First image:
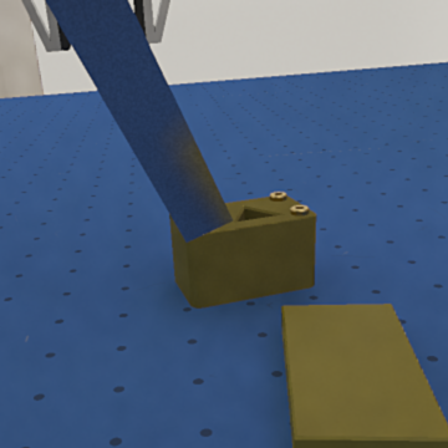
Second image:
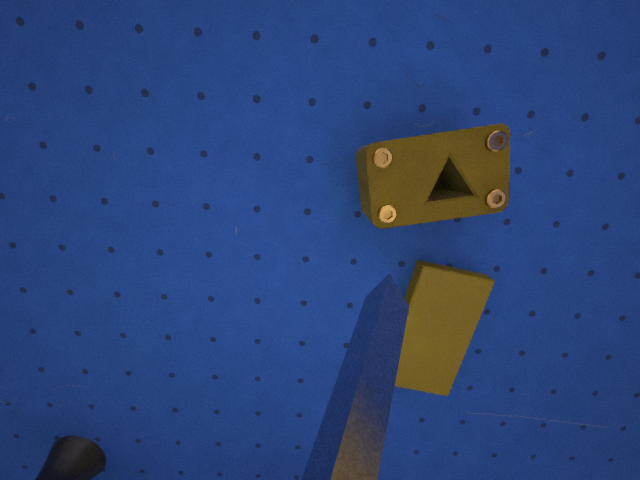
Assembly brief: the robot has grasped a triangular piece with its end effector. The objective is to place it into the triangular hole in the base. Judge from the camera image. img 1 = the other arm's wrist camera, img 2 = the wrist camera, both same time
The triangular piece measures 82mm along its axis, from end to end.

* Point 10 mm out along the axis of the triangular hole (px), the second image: (464, 187)
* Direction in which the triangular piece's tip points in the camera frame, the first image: [0.38, 0.59, 0.71]

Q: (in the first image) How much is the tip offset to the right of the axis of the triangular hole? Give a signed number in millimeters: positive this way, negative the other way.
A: -15.8

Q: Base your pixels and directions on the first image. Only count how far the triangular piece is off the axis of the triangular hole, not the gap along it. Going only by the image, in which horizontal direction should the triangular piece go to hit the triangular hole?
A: Rightward
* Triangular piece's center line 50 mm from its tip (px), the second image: (344, 450)
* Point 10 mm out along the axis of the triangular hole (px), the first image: (253, 187)
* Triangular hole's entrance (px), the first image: (253, 213)

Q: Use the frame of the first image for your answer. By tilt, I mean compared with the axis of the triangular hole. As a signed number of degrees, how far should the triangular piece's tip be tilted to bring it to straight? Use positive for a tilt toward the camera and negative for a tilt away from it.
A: +25°

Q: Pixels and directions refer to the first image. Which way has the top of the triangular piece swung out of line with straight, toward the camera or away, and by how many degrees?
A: Toward the camera, 25°
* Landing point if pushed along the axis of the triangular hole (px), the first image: (208, 256)
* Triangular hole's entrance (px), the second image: (450, 185)

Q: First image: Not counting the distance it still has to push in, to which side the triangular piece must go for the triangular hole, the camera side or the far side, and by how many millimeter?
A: To the far side, 39.4 mm.
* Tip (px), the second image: (387, 292)
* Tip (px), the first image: (206, 222)

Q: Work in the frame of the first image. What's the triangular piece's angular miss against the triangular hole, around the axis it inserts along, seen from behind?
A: 8 degrees clockwise
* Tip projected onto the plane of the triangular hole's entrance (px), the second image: (381, 279)

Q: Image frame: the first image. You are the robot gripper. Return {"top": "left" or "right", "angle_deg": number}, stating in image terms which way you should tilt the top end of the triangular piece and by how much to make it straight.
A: {"top": "right", "angle_deg": 17}
